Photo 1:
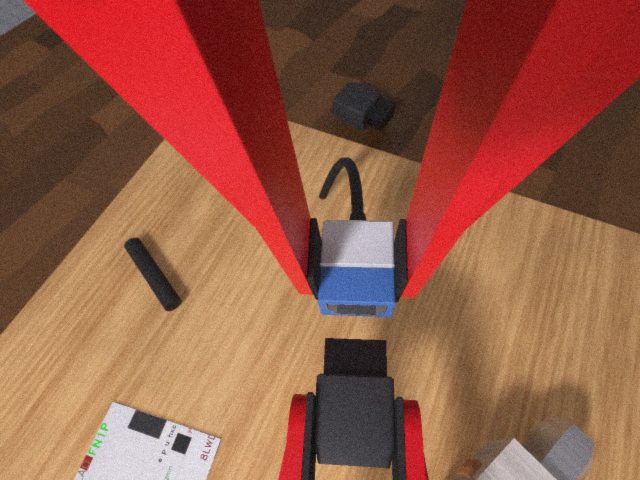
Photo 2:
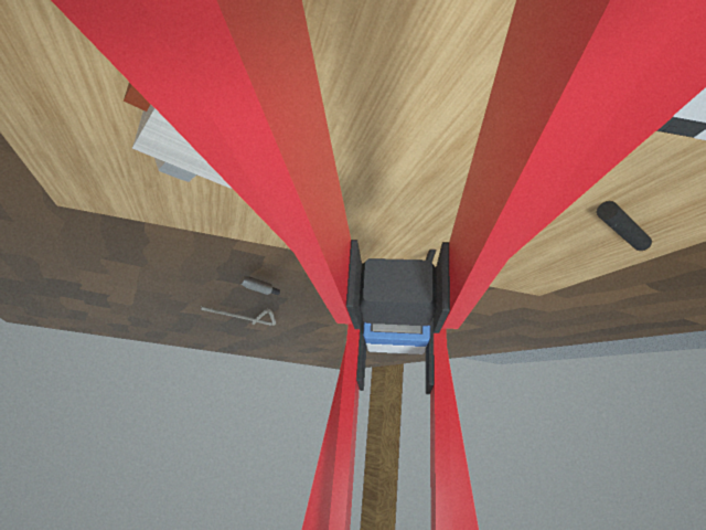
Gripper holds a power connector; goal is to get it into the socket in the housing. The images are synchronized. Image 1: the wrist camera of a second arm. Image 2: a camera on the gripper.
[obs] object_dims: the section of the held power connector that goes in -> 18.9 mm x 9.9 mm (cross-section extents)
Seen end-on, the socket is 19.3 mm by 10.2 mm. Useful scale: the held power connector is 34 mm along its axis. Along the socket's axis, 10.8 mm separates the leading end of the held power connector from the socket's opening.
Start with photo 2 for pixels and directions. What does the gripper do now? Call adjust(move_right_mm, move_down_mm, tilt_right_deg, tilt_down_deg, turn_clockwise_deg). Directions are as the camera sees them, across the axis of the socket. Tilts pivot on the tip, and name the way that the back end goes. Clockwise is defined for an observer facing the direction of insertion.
adjust(-0.1, 0.1, 0, 0, 0)
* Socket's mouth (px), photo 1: (356, 309)
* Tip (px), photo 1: (355, 342)
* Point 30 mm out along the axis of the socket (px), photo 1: (354, 406)
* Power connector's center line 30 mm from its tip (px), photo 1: (353, 447)
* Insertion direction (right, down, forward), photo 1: [0.06, -0.89, 0.45]
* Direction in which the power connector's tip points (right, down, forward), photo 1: [0.05, -0.89, 0.45]
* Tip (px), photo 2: (397, 311)
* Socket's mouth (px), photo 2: (396, 319)
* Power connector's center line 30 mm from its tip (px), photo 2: (397, 285)
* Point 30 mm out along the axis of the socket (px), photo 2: (397, 295)
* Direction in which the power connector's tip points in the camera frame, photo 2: [0.09, 0.36, 0.93]
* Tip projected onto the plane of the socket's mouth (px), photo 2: (397, 318)
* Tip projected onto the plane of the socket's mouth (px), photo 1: (356, 309)
